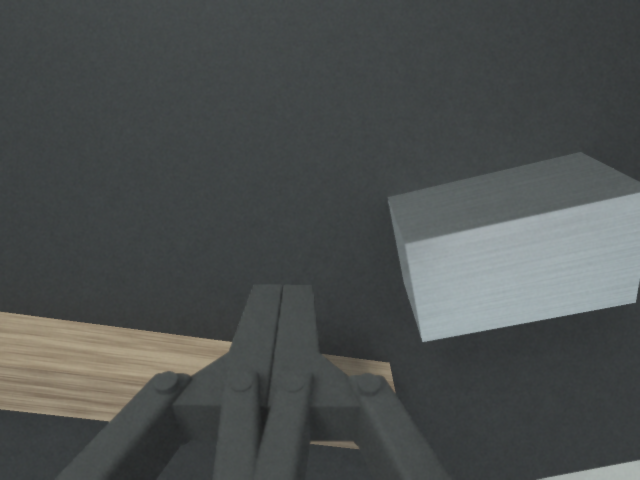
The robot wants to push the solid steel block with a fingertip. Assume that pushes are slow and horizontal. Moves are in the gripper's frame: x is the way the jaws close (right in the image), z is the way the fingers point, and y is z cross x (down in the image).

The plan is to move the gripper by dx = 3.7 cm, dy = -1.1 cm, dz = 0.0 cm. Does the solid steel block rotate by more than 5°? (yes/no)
no

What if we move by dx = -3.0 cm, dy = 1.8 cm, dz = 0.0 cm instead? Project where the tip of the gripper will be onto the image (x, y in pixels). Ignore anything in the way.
(188, 344)

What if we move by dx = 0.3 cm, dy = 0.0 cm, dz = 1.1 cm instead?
(295, 278)

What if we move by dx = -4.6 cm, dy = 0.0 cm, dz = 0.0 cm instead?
(122, 299)
